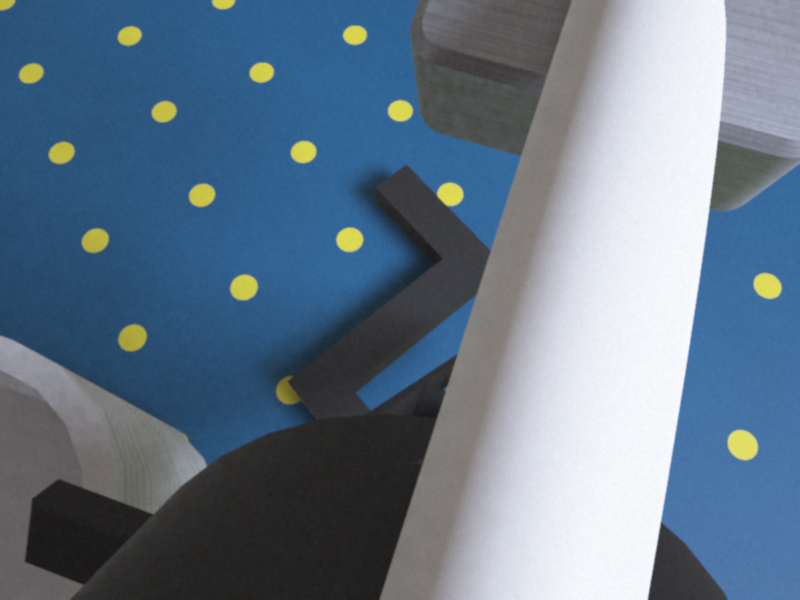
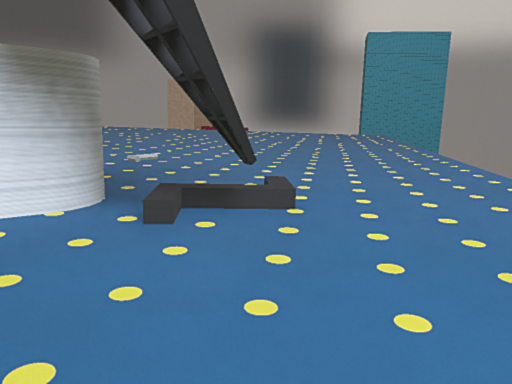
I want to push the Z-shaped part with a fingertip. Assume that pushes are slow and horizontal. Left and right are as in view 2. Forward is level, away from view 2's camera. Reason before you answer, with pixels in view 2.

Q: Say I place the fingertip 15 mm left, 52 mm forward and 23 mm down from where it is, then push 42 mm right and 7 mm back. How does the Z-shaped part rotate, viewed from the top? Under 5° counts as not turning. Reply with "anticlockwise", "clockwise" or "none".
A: Center of mass: [226, 196]
Path: [228, 187] to [294, 190]
Looking along the push, its line passes 24 mm left of the center of mass.
Pushing on the left turns it clockwise.
Answer: clockwise
